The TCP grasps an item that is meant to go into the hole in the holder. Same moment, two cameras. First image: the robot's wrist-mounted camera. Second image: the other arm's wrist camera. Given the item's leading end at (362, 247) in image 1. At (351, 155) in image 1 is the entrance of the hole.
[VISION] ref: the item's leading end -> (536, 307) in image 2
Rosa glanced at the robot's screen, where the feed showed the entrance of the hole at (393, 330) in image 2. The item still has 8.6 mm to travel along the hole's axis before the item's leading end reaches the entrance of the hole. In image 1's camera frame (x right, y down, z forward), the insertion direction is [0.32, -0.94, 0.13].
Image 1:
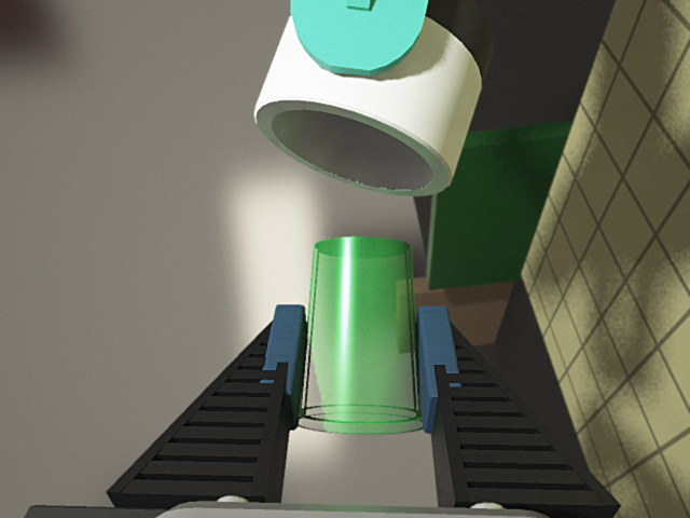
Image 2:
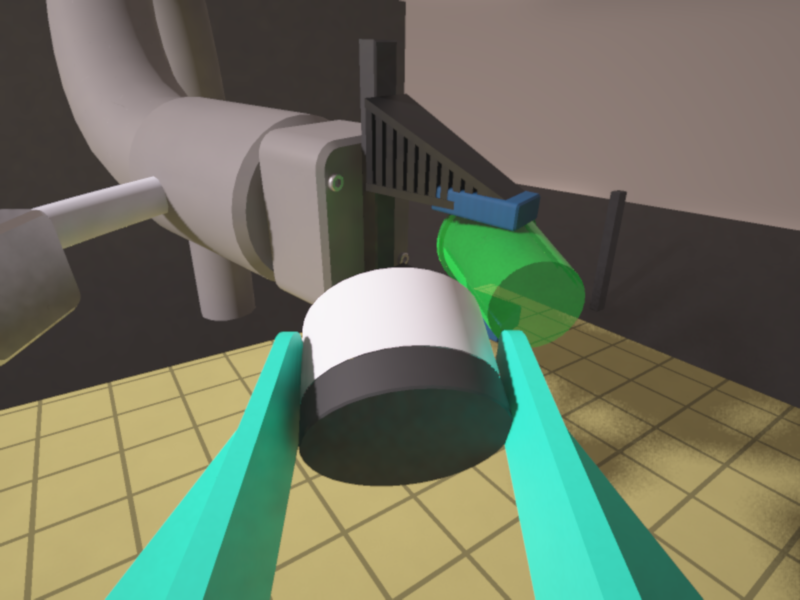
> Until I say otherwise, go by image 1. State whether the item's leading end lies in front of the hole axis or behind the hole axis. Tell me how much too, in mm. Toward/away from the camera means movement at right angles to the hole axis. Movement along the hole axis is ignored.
Behind, 33.1 mm
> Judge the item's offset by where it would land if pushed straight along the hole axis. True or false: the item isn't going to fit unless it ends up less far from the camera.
True
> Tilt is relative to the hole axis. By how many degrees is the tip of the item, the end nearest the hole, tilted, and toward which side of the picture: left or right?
18° to the left
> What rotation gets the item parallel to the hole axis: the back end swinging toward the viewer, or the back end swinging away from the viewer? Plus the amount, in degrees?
Away, 2 degrees
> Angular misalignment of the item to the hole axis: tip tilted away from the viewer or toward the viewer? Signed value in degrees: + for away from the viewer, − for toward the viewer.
2
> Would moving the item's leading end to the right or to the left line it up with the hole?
Left
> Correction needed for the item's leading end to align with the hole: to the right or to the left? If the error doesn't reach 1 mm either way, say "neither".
Left
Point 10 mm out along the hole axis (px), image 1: (332, 209)
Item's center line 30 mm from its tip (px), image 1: (360, 378)
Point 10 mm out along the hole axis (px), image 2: (388, 294)
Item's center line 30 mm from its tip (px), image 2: (495, 253)
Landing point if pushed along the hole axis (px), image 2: (548, 336)
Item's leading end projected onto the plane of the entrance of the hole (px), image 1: (373, 213)
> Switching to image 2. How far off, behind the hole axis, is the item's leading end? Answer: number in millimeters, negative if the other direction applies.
15.7
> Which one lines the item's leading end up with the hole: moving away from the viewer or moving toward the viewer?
Toward
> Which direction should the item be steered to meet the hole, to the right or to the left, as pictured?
It should be steered to the left.
